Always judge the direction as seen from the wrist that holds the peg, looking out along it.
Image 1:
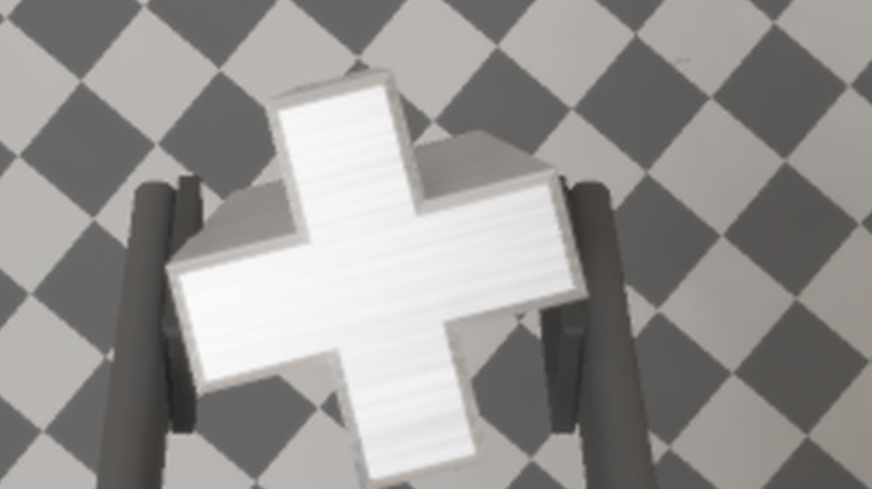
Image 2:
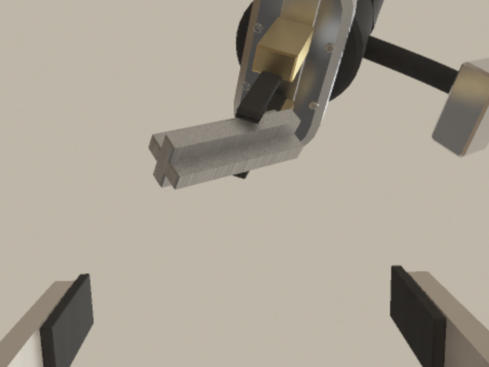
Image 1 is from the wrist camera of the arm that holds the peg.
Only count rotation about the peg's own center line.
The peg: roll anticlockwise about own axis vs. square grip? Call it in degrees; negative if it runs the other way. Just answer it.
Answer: 14
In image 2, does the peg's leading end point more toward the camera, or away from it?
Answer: Toward
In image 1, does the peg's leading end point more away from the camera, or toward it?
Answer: Away
